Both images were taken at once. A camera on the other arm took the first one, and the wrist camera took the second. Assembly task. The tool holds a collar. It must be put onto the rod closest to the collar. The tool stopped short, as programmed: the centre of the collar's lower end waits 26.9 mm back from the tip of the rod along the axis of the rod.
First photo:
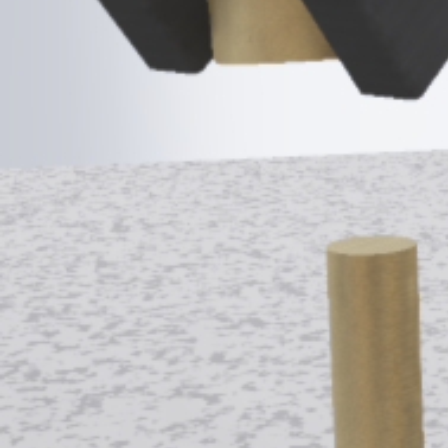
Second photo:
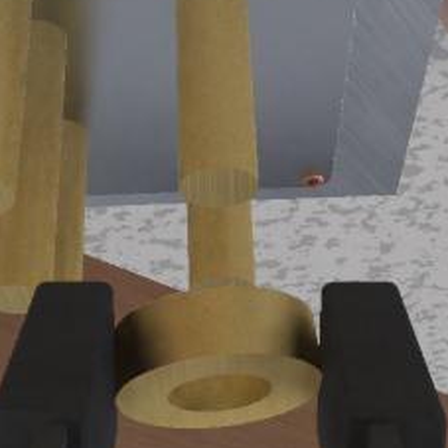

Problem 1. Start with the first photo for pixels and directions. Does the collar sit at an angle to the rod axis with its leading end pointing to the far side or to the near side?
Near side
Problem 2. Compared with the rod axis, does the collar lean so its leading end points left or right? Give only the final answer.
Right
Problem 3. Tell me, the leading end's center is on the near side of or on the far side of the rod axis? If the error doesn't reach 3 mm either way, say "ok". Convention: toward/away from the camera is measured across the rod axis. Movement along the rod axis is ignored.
Near side
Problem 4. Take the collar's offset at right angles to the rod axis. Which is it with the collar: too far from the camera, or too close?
Too close to the camera, 8.4 mm.
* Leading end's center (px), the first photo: [321, 56]
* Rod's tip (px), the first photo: [371, 244]
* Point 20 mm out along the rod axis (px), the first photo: [366, 100]
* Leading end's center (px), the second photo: [213, 328]
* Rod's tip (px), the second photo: [218, 187]
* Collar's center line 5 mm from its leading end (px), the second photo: [217, 365]
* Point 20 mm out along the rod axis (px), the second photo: [223, 310]
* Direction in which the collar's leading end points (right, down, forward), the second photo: [-0.10, -0.82, 0.56]
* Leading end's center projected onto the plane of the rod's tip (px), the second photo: [207, 153]
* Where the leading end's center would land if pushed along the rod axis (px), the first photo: [330, 260]
